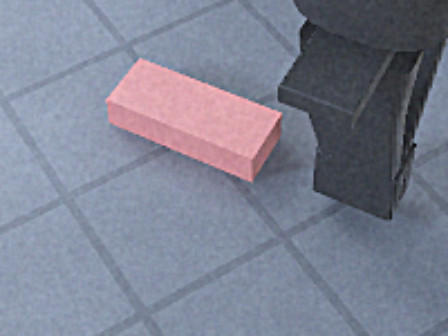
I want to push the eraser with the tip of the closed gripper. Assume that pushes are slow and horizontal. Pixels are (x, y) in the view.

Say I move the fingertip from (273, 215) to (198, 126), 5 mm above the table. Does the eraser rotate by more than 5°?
Yes
